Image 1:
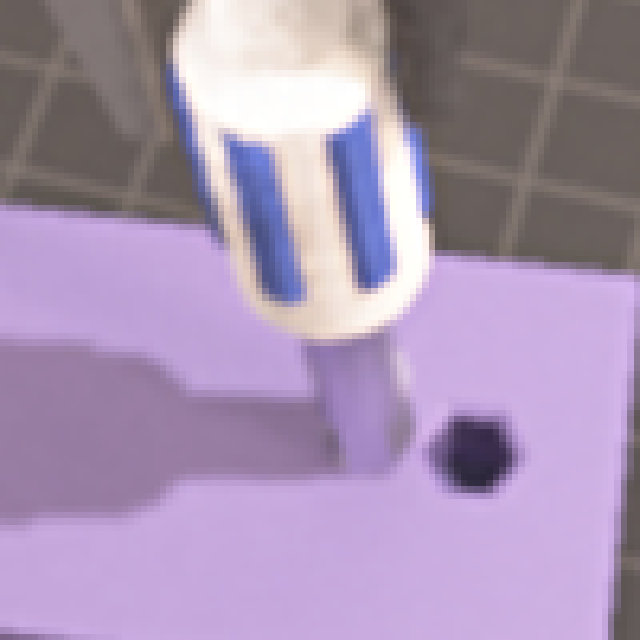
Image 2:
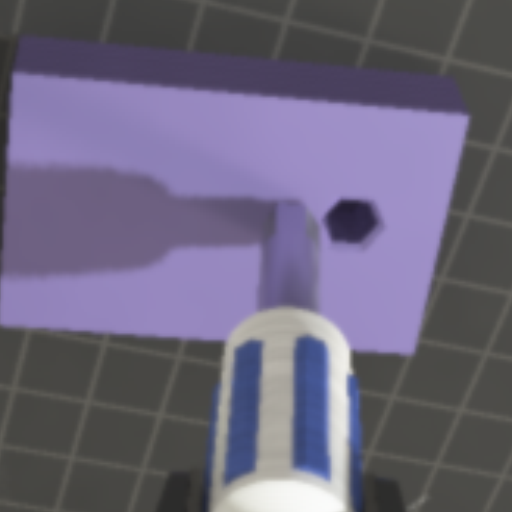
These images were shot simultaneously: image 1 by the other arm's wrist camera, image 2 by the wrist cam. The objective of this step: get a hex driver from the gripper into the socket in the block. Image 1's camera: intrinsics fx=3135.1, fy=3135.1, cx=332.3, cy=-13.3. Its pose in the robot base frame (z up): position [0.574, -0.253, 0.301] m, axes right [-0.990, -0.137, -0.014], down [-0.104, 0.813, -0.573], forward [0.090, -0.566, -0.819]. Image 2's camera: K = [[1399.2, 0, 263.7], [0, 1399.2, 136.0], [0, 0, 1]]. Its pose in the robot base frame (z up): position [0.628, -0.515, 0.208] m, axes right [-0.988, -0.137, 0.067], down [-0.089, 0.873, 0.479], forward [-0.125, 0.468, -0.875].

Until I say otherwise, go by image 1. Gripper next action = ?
Tilt the hex driver's tail end 6 degrees to the right, pivoting on its tip. Twist it 7 degrees clockwise, as seen from its tail end. Move the hex driver 10.0 mm to the right and 0.7 mm nearer to the camera. Then push it straight in.
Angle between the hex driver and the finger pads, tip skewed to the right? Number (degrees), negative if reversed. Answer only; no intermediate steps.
0
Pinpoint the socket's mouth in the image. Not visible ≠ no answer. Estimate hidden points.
[469, 449]
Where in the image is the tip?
[371, 438]
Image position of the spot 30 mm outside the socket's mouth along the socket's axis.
[476, 304]
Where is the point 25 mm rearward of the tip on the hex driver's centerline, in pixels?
[344, 316]
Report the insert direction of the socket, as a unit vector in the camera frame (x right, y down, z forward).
[0.01, 0.57, 0.82]
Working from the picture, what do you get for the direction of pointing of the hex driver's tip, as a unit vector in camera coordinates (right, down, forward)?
[0.11, 0.58, 0.81]
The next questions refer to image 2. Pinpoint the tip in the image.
[291, 223]
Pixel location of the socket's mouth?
[350, 224]
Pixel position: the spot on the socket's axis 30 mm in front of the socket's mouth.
[375, 334]
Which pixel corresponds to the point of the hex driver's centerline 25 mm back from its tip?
[288, 311]
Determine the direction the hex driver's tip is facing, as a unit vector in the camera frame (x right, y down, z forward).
[0.03, -0.47, 0.88]
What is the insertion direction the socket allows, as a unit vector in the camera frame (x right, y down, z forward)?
[-0.07, -0.48, 0.87]
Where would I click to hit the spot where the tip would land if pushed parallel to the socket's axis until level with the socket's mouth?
[290, 221]
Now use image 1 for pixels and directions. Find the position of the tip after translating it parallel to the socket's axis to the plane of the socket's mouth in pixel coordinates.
[371, 440]
